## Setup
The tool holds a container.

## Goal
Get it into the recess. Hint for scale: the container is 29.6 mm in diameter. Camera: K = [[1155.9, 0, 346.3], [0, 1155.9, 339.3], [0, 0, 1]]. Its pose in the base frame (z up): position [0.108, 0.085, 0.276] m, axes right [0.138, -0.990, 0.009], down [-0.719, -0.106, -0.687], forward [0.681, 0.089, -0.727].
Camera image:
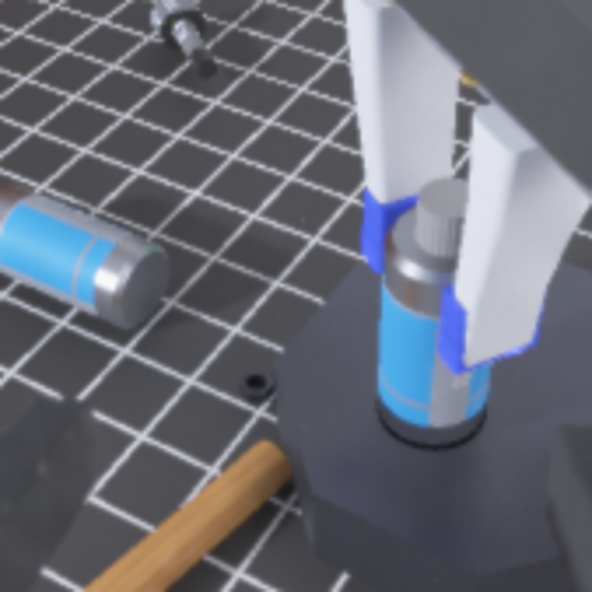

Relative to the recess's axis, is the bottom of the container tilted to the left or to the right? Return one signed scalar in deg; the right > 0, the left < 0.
0

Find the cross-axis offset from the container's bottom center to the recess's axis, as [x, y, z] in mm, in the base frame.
[0.0, -0.2, 0.0]

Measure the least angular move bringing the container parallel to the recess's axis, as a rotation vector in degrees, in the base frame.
[0, 0, 0]
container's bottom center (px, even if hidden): (430, 406)
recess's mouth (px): (431, 407)
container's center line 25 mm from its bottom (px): (436, 345)
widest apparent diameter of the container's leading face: 92 px
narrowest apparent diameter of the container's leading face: 70 px
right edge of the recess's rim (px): (486, 412)
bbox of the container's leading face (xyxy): [385, 372, 476, 442]
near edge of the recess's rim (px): (427, 450)
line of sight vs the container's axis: 40°
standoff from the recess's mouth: 0.2 mm
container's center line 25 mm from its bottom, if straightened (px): (436, 345)
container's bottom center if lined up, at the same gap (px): (431, 406)
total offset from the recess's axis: 0.2 mm
